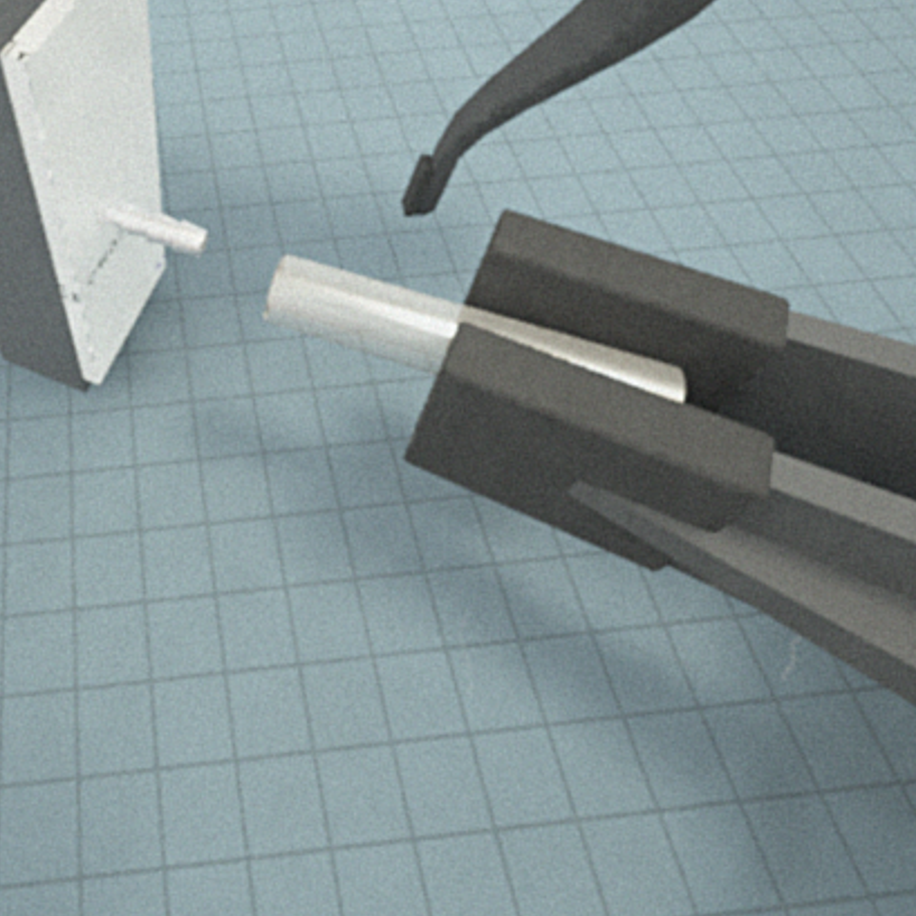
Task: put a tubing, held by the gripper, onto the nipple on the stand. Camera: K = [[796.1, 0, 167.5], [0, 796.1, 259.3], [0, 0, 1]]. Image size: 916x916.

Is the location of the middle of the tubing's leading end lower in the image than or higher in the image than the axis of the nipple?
lower
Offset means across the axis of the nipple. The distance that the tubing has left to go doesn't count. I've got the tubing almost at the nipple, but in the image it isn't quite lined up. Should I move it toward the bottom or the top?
top
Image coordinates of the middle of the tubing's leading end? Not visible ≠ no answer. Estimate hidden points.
(274, 287)
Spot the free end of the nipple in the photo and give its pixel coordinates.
(203, 244)
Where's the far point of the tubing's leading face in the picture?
(278, 288)
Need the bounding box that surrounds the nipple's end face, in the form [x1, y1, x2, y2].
[198, 232, 208, 256]
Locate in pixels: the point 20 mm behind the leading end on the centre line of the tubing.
(423, 332)
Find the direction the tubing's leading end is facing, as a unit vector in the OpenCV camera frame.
[-0.93, -0.28, 0.25]
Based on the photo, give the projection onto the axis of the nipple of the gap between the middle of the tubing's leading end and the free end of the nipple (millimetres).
12 mm
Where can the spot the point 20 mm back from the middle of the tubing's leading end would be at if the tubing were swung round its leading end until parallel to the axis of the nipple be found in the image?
(421, 338)
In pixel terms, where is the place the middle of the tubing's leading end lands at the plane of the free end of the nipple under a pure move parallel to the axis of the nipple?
(194, 259)
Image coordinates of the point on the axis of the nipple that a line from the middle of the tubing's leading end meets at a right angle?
(282, 271)
